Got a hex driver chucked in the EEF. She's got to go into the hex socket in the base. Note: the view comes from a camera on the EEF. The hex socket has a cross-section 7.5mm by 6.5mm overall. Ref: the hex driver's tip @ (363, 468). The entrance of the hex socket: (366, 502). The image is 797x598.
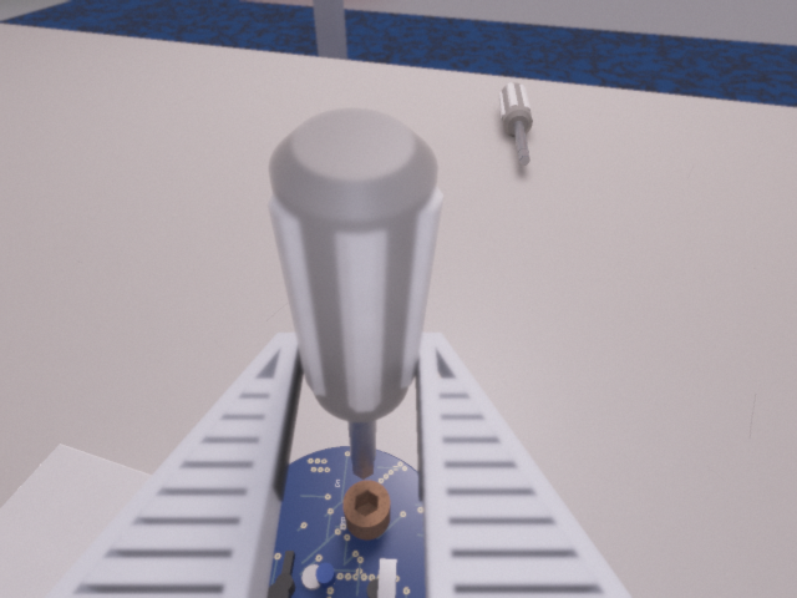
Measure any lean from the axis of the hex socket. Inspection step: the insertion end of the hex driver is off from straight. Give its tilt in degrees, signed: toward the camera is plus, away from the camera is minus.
-9°
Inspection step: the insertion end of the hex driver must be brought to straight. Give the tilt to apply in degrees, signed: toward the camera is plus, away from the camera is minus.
9°
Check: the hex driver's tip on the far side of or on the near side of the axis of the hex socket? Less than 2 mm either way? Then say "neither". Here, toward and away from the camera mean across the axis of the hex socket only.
far side
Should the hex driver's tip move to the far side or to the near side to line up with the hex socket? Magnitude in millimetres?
near side, 7 mm
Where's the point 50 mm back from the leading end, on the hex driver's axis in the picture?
(361, 386)
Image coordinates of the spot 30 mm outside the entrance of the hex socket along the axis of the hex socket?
(361, 449)
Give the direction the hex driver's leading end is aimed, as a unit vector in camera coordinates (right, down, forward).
[-0.05, 0.62, 0.78]
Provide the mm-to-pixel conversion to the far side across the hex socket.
3.4
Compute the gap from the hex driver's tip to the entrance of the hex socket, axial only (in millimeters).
7 mm
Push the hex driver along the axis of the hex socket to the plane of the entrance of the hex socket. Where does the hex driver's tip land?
(364, 479)
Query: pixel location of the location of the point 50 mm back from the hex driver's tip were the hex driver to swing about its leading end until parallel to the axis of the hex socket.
(352, 357)
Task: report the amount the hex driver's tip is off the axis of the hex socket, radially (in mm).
7 mm
